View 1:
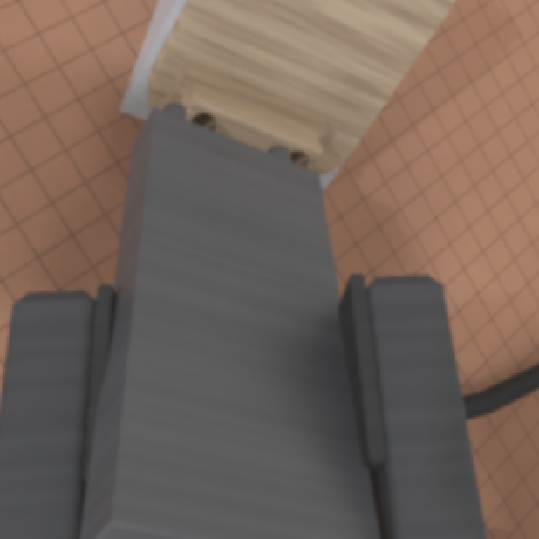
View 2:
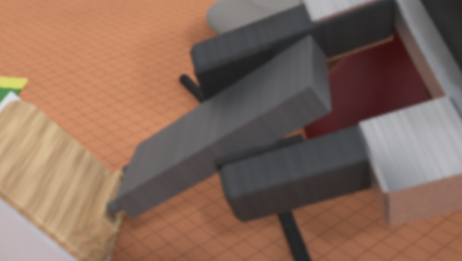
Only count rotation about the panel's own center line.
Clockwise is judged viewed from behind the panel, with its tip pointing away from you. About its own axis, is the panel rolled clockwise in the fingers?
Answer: yes
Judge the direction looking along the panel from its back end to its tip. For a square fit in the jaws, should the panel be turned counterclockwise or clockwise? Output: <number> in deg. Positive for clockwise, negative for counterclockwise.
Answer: -29.1
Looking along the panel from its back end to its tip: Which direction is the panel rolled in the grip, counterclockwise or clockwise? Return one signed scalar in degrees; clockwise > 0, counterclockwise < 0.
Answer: 29.1
